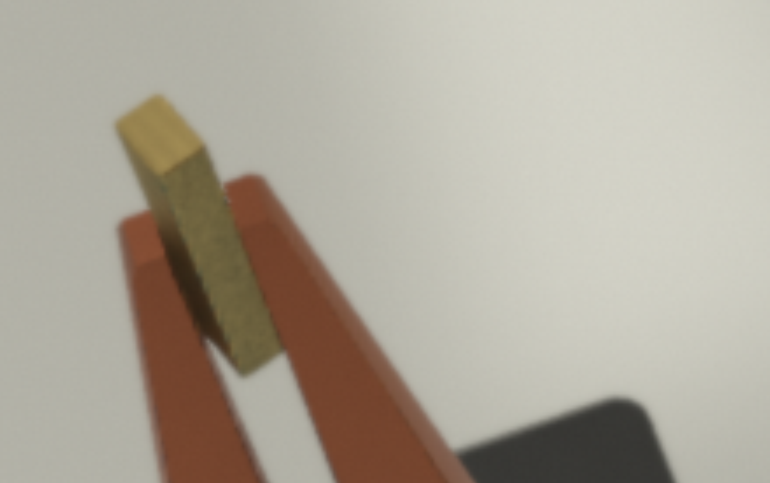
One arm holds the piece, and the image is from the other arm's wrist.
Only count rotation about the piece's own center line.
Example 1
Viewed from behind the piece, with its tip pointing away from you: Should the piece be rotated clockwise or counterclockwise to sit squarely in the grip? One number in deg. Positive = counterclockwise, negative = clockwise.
+18
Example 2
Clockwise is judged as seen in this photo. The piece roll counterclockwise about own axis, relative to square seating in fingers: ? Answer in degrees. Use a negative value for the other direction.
+18
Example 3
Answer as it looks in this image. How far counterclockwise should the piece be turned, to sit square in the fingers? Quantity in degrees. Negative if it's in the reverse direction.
-18
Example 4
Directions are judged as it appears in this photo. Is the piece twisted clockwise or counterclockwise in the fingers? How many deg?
18 deg counterclockwise
